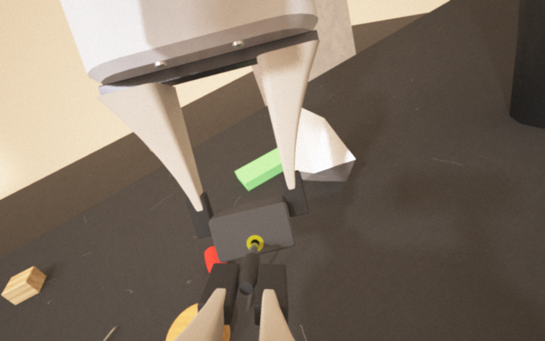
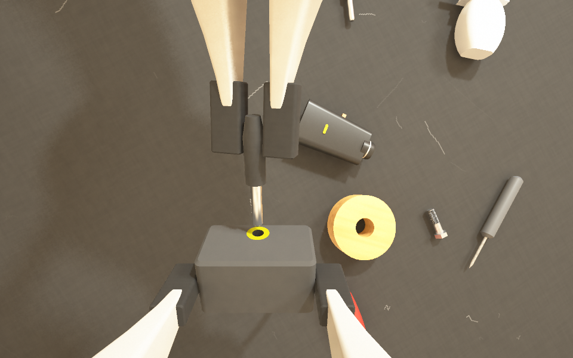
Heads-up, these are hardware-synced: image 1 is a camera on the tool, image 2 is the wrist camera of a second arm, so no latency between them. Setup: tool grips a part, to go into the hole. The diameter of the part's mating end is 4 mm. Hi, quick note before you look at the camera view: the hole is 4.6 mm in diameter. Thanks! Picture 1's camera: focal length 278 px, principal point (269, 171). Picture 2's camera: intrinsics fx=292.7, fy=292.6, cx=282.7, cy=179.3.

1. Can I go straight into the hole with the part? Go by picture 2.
Yes. It's lined up and straight, so guide it straight in.
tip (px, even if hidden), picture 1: (254, 246)
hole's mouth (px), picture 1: (255, 243)
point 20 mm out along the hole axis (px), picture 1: (251, 259)
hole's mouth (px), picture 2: (258, 233)
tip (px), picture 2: (257, 224)
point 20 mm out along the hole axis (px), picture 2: (256, 187)
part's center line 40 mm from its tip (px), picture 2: (253, 121)
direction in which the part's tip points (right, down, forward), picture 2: [0.00, 0.91, 0.42]
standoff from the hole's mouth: 4.0 mm
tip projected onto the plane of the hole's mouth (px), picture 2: (258, 233)
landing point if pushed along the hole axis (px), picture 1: (255, 243)
